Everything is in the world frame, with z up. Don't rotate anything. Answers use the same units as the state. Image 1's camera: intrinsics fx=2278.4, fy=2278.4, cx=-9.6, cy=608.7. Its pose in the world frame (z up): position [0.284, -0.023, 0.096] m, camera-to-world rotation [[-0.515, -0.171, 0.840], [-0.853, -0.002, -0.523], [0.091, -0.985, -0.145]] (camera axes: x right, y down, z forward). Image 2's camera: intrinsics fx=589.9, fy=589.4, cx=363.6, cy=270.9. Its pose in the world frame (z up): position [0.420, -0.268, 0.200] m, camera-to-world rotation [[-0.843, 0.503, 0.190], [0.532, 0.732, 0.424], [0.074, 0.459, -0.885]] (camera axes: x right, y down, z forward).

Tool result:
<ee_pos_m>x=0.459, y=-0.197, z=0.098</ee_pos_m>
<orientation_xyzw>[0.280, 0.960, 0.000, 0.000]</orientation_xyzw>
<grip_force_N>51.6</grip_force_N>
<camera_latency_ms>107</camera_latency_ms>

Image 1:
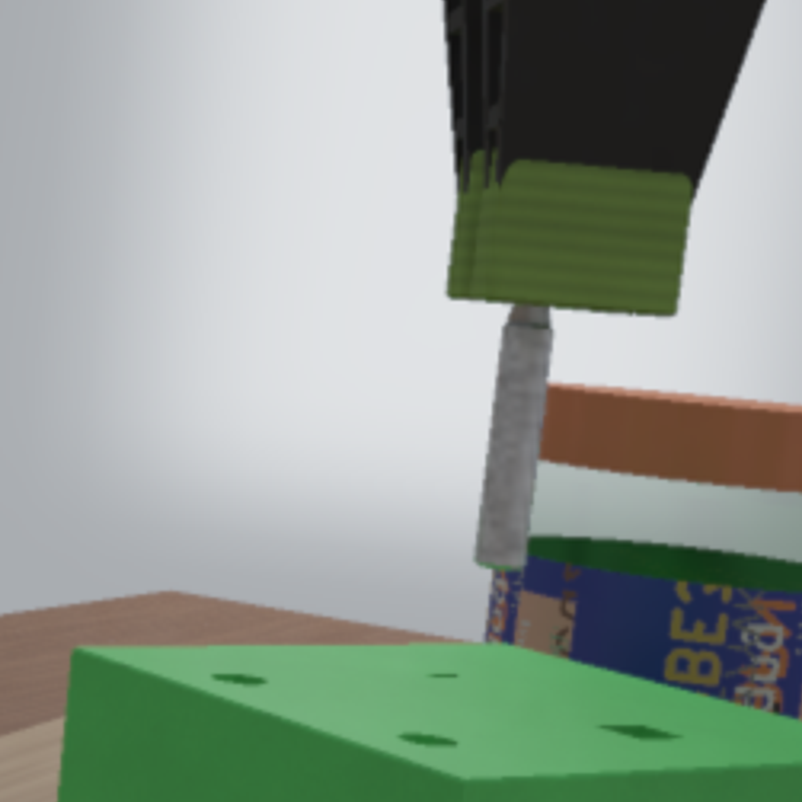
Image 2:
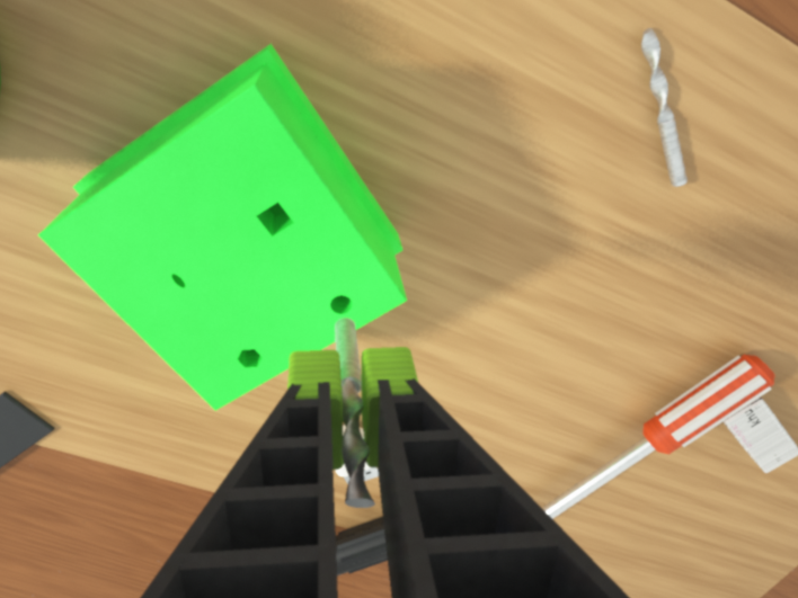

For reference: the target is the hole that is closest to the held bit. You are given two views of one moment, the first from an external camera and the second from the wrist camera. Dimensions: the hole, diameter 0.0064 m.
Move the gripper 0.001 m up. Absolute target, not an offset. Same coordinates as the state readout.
x=0.459, y=-0.197, z=0.099
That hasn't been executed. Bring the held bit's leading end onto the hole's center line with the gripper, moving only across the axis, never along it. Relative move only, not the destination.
x=0.003, y=0.004, z=0.000
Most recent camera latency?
107 ms
